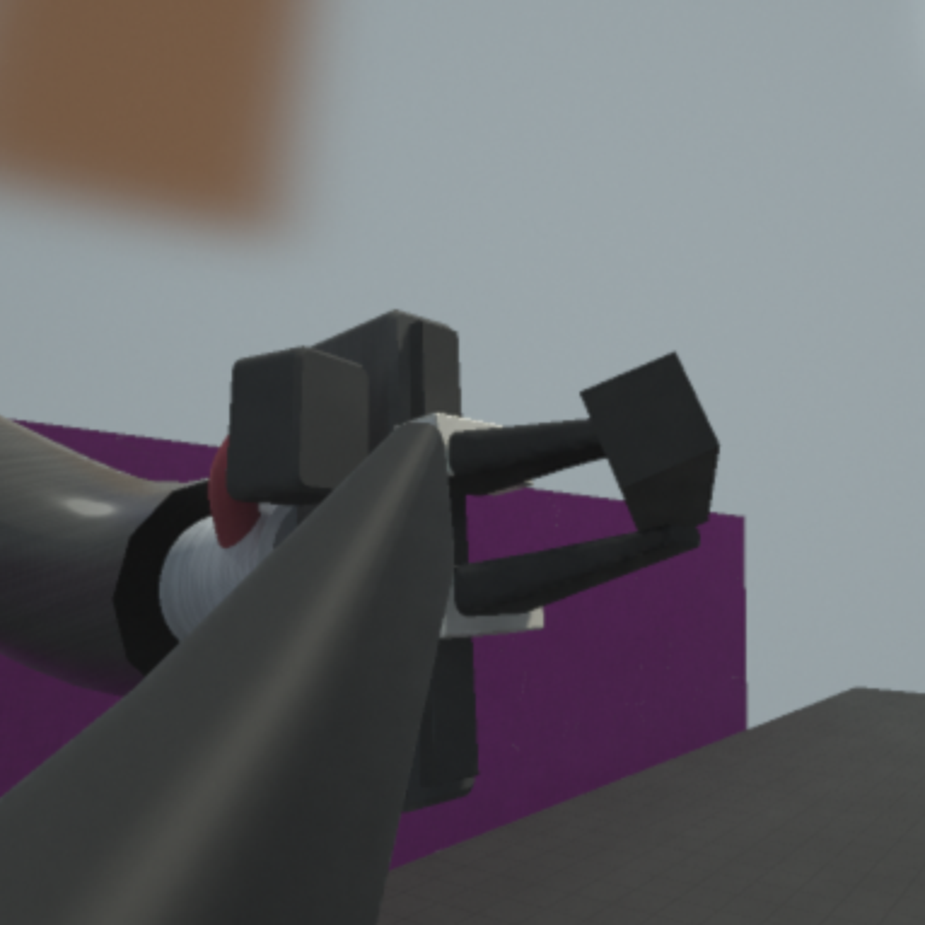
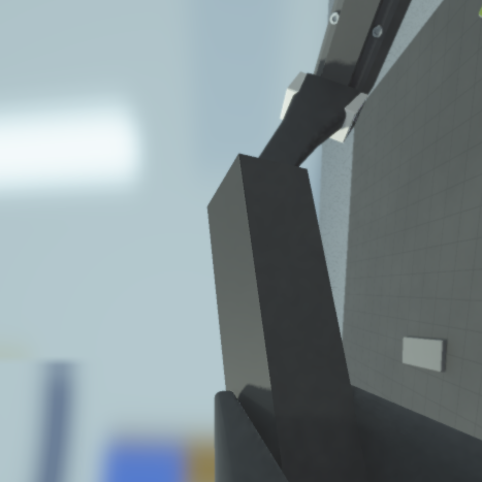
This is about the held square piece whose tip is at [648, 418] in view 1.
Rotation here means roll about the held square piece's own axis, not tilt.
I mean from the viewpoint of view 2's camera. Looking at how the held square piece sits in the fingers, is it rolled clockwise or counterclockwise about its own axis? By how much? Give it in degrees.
clockwise, 17 deg
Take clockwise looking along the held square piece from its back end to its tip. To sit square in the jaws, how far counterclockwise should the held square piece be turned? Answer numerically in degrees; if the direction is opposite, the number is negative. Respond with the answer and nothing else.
+17
